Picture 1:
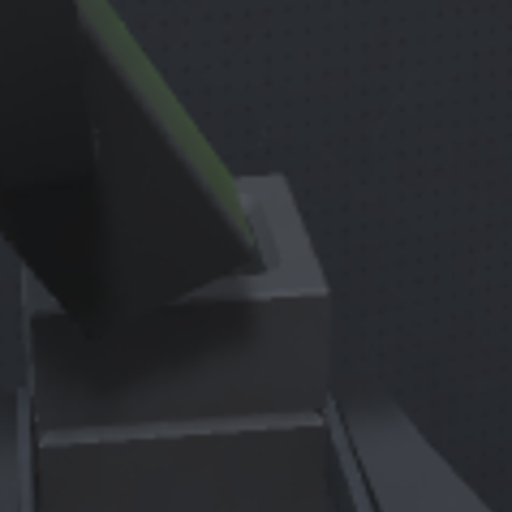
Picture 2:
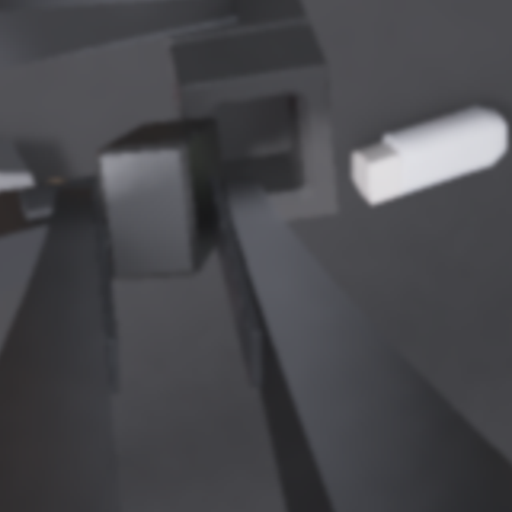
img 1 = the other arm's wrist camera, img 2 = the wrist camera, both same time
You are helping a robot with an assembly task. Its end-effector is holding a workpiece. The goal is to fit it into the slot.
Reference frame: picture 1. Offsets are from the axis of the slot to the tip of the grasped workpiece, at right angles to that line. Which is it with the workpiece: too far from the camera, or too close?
Too close to the camera, 11.8 mm.
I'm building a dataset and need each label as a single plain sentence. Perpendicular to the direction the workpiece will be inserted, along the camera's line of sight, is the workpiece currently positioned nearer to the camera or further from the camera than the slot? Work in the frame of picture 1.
It is positioned nearer to the camera.
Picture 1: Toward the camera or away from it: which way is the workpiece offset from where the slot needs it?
Toward
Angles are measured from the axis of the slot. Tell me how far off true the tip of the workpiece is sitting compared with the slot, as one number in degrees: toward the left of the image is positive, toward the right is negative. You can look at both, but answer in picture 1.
-27°
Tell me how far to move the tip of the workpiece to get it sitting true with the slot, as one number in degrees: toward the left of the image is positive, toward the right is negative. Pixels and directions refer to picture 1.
27°
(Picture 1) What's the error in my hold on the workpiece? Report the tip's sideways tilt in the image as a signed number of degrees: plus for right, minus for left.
27°
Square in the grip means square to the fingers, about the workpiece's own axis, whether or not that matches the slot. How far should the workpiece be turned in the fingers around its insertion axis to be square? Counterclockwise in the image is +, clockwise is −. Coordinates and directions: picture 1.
-3°
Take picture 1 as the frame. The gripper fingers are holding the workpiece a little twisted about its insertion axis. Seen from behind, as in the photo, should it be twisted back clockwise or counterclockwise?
Clockwise
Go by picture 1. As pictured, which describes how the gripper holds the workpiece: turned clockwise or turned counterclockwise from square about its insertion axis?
It's held turned counterclockwise from square.
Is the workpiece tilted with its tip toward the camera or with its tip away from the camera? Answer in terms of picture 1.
It's tilted 16° with its tip away from the camera.
